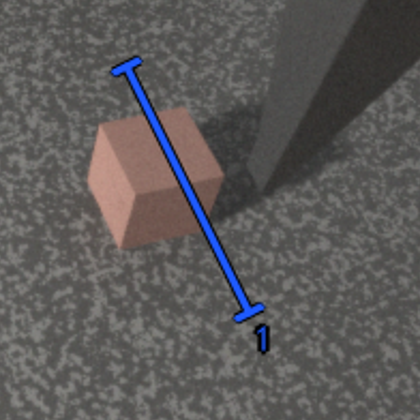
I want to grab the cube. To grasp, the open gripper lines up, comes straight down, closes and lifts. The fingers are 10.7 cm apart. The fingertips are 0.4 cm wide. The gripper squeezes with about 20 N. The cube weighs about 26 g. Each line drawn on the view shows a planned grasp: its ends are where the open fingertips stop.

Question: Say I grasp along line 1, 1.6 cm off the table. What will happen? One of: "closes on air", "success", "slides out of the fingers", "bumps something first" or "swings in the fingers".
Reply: success
